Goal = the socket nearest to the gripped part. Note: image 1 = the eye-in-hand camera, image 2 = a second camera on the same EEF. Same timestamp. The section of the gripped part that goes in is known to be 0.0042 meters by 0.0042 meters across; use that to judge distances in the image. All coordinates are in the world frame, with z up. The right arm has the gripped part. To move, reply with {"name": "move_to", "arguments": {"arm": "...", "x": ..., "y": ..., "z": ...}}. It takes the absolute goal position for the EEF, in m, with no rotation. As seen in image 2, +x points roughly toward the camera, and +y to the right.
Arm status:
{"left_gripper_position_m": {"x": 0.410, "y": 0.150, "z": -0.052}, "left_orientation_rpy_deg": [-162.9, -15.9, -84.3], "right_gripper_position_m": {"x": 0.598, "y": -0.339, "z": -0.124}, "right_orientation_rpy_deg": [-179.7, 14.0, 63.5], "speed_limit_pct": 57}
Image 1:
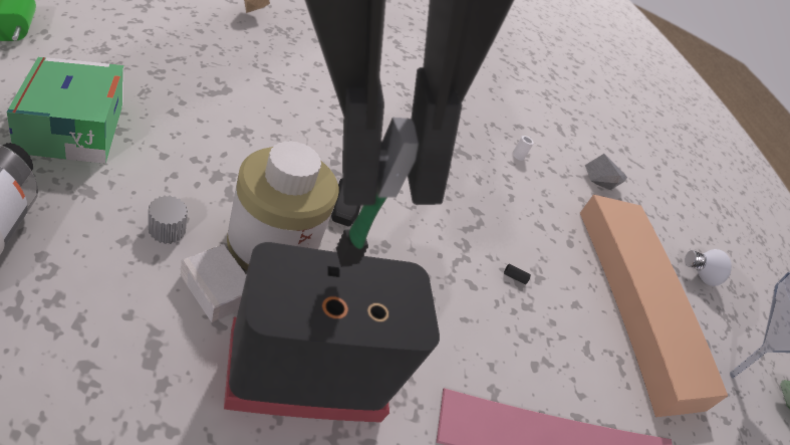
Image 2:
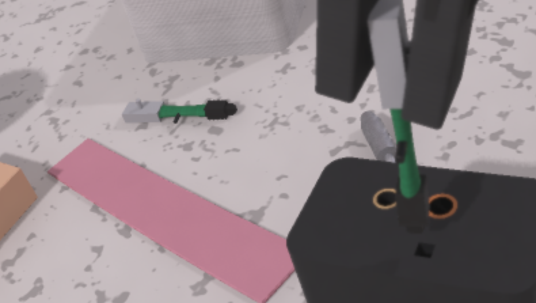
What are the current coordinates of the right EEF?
{"x": 0.598, "y": -0.339, "z": -0.124}

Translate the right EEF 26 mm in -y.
{"name": "move_to", "arguments": {"arm": "right", "x": 0.598, "y": -0.365, "z": -0.124}}
